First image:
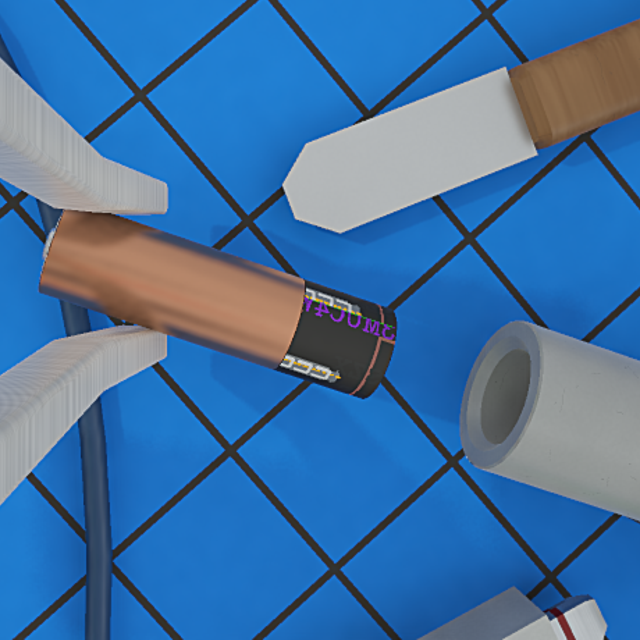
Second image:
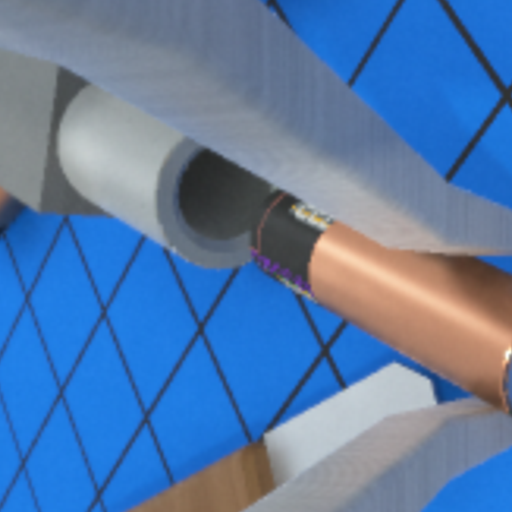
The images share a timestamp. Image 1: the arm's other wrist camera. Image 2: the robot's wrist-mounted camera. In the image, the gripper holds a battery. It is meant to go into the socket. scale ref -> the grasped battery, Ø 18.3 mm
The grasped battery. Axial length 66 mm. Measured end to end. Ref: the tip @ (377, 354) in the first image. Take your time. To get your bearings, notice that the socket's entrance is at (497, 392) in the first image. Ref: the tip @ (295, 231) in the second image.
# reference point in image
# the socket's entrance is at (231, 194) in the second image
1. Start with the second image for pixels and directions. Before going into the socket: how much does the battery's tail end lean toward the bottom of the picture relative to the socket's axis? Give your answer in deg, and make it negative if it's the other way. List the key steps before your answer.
Tip at (295, 231)
50 mm back along its center line: (480, 327)
If it were straight, that would be at (480, 327)
The difference has a component of 0.0 px toward the top of the picture
At about 6.8 px/mm, that's 0.0 / 6.8 = 0.0 mm
Its tail end leans asin(0.0 / 50) = 0° that way
Answer: 0
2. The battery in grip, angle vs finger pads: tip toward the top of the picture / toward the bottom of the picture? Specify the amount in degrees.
19 degrees up
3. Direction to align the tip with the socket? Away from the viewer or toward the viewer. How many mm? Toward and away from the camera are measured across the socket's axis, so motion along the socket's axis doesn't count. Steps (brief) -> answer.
The second image: tip at (295, 231), socket at (231, 194)
The first image: tip at (377, 354), socket at (497, 392)
Let g be the gap along the axis, d the offset away from the second image's camera, and s the offset downward in the second image
s ≈ 0.8 mm
In the second image it looks 12.2 mm out along the axis: 0.54 g + 0.84 d = 12.2
In the first image it looks 22.8 mm out along the axis: 0.9 g + 0.41 d - 0.16 s = 22.8
Solving: g = 26.7 mm, d = -2.6 mm
Answer: 2.6 mm away
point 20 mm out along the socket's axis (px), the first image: (404, 361)
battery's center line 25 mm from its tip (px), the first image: (255, 313)
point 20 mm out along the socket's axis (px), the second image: (288, 223)
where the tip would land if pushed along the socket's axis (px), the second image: (218, 192)
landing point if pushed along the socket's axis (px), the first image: (503, 396)
